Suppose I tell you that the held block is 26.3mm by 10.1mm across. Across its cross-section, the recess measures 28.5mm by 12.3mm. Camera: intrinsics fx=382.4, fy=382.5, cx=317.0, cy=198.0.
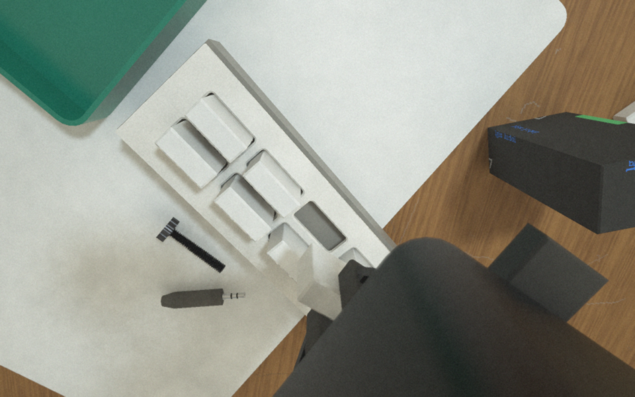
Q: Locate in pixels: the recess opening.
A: (320, 228)

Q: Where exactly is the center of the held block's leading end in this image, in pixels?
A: (332, 268)

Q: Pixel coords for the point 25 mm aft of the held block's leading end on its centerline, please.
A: (339, 308)

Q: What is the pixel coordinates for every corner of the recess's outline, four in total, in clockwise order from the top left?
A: (292, 215), (311, 200), (348, 240), (329, 255)

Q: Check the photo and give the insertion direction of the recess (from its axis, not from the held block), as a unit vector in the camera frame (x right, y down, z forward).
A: [-0.04, -0.33, 0.94]

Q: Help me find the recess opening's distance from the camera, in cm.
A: 19.0 cm

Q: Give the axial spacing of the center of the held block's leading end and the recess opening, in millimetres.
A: 46.4 mm

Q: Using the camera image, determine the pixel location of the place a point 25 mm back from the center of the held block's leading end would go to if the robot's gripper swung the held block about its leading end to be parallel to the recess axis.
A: (339, 308)

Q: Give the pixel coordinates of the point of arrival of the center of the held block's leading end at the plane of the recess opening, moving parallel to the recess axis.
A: (325, 221)

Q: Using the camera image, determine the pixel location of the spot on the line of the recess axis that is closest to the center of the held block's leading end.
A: (326, 277)

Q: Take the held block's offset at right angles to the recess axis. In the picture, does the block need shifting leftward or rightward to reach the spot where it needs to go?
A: It needs shifting leftward.

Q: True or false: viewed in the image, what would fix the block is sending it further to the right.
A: False

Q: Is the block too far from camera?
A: No

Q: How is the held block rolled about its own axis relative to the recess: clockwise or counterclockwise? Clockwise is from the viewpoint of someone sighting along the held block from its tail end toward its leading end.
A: counterclockwise

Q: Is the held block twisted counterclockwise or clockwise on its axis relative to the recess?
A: counterclockwise

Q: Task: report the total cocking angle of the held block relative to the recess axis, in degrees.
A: 0°
